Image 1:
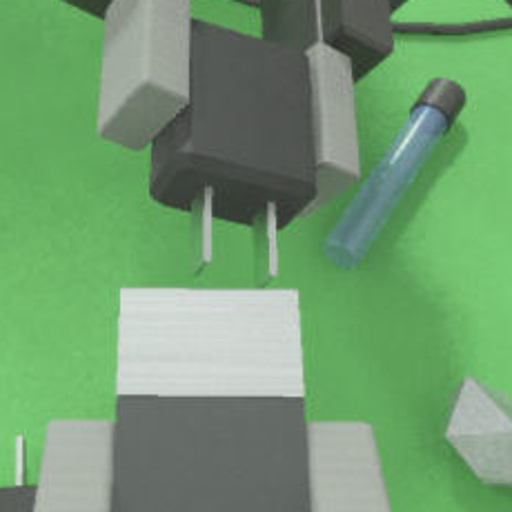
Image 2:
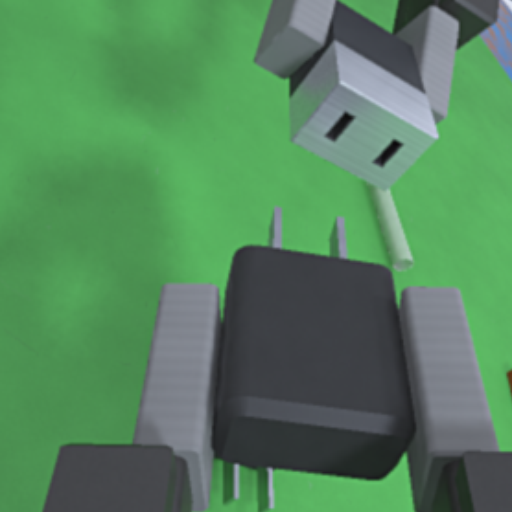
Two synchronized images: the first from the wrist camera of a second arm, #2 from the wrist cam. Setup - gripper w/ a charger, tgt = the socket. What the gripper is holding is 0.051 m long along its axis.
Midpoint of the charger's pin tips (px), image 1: (233, 276)
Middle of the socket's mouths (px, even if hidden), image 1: (206, 315)
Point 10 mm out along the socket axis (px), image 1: (206, 260)
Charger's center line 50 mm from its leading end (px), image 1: (231, 62)
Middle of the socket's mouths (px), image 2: (364, 140)
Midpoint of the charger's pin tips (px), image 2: (305, 222)
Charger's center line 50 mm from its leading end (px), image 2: (311, 441)
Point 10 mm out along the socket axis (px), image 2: (368, 169)
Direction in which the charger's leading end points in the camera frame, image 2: [0.03, -0.64, 0.77]
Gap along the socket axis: 15.5 mm
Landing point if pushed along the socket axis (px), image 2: (304, 175)
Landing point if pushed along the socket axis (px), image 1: (235, 355)
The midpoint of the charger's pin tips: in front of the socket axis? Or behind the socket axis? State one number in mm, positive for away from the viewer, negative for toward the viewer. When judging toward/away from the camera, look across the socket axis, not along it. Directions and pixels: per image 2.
7.8
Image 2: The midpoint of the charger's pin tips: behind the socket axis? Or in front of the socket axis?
Behind
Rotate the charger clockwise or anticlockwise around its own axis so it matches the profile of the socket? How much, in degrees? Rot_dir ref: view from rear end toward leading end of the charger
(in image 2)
Clockwise, 21°
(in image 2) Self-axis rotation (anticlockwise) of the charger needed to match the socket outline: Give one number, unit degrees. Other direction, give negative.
-21
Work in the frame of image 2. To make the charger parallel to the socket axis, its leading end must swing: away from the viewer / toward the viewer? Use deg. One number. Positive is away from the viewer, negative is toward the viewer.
-1
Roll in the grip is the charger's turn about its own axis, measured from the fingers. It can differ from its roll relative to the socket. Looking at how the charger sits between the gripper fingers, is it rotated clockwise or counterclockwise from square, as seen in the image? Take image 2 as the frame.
Clockwise
